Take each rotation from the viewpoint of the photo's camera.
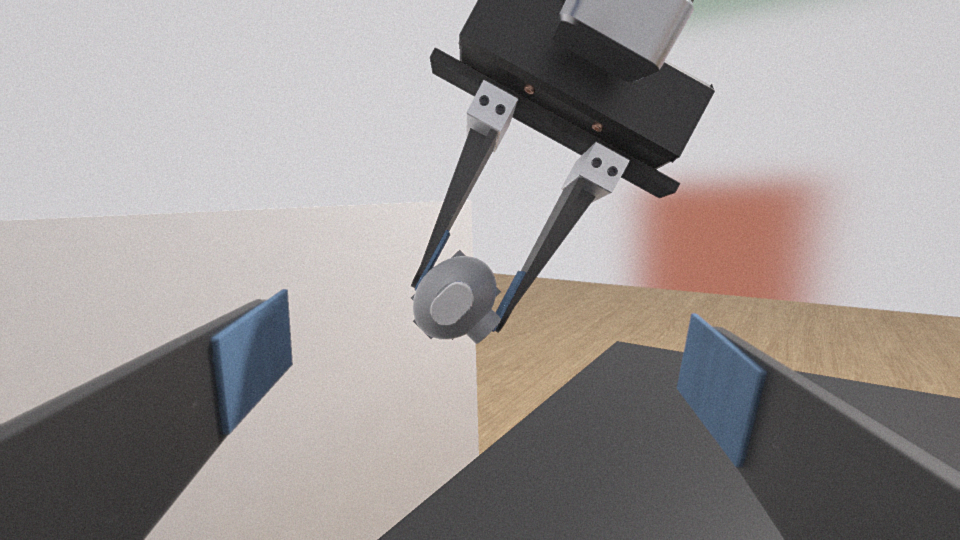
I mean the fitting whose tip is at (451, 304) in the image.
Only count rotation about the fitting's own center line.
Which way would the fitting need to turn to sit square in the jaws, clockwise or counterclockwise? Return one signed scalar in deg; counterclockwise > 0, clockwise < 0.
17
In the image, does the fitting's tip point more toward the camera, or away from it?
Toward
